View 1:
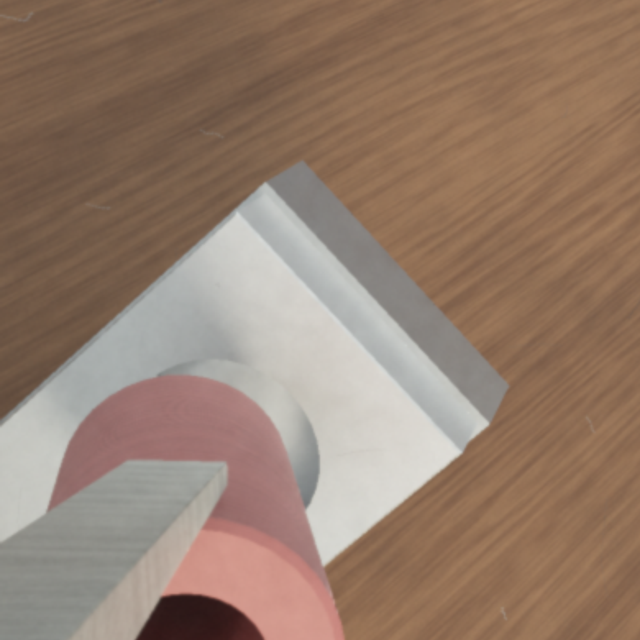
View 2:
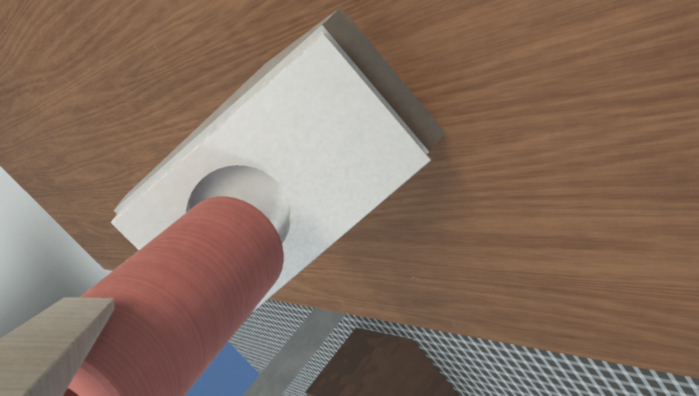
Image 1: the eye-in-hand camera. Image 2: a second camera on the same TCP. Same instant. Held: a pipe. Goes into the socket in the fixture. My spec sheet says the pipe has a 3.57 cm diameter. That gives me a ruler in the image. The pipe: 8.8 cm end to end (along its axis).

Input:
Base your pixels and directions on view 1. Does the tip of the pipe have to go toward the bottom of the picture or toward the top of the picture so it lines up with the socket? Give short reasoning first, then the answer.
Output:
Leading end at (176, 482), socket at (219, 456)
Gap along the axis ≈ 22.3 mm
Pushed straight in, it lands at (224, 433)
Its miss has a component of 22.4 px toward the top of the picture
Scale that way ≈ 5.29 px/mm
Offset = 22.4 / 5.29 = 4.2 mm
Final answer: down
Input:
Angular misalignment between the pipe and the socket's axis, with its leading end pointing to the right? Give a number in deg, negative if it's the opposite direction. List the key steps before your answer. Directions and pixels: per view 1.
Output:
Leading end at (176, 482)
50 mm back along its center line: (177, 575)
If it were straight, that would be at (30, 630)
The difference has a component of 138.7 px to the right
At about 7.47 px/mm, that's 138.7 / 7.47 = 18.6 mm
Its tail end leans asin(18.6 / 50) = 22° that way, so its leading end points to the left
Final answer: -22
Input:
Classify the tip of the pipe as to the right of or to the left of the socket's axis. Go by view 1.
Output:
right
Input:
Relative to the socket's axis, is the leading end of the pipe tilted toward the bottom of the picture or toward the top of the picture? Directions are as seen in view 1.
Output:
down
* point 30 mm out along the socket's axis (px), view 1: (152, 525)
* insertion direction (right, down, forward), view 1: [0.05, -0.24, 0.97]
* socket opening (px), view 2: (238, 216)
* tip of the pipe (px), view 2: (231, 248)
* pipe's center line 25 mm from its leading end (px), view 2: (195, 284)
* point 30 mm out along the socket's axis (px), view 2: (233, 243)
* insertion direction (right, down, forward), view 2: [-0.09, -0.25, 0.96]
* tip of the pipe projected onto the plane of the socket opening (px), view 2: (235, 228)
